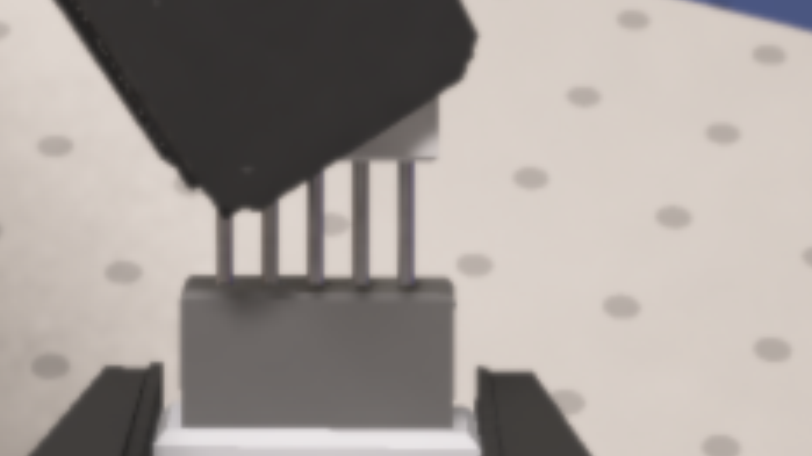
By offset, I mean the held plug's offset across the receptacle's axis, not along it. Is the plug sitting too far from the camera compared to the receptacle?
No
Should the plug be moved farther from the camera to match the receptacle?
Yes
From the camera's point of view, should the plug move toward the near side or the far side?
Toward the far side.
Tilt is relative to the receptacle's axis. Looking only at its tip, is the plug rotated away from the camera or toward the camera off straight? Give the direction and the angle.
Toward the camera, 6°
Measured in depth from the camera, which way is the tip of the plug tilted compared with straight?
Toward the camera
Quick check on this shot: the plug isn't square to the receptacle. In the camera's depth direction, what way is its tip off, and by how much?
Toward the camera, 6°
